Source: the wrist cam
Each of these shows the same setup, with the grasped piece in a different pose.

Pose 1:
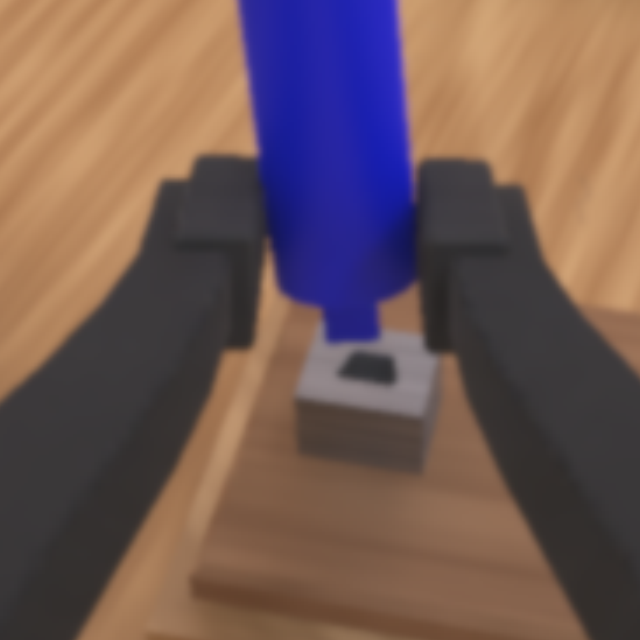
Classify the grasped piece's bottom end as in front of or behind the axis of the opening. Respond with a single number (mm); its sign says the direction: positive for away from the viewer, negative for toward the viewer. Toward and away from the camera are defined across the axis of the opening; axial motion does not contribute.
-5

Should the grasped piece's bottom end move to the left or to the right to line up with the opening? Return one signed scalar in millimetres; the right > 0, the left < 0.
1

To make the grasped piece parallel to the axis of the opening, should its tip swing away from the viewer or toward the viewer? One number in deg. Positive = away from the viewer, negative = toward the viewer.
2

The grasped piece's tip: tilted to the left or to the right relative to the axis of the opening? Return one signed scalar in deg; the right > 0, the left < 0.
3

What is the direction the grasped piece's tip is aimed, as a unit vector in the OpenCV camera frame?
[0.09, 0.88, 0.47]

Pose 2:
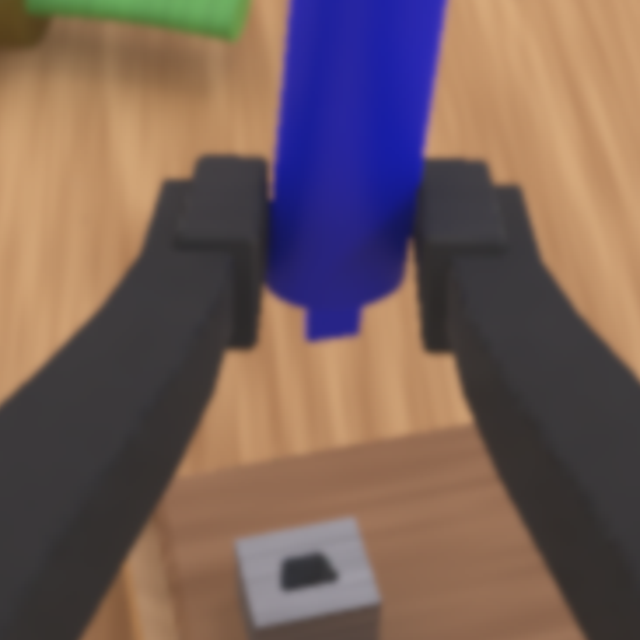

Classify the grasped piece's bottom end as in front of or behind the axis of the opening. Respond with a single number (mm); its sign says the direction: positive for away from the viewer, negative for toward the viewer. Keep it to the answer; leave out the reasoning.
3

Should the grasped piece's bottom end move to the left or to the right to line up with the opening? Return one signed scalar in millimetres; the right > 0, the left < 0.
-2

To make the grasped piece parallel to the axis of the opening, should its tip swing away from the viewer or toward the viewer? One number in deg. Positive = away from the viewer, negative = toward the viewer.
-1

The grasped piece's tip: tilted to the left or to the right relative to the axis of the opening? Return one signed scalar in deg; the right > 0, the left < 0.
-5

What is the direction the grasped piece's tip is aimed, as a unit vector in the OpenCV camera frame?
[-0.09, 0.85, 0.53]
